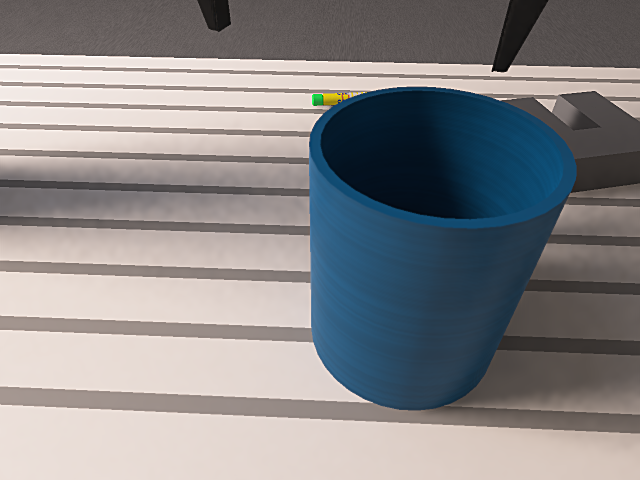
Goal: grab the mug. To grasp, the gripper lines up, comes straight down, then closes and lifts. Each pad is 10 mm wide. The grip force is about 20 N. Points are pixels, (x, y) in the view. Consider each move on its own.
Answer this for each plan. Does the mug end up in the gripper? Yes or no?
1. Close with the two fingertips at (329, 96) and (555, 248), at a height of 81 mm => Yes
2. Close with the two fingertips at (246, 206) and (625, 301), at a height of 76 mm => No
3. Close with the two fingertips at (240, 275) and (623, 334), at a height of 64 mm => No
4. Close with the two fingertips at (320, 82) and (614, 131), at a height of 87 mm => No
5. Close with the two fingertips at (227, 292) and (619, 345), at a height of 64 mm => No
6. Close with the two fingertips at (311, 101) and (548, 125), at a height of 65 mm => No
